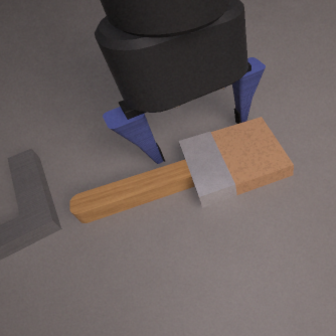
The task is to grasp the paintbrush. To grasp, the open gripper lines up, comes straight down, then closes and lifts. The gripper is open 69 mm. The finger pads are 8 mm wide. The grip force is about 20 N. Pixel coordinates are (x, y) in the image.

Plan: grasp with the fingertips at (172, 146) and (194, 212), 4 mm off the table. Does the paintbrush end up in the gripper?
Yes
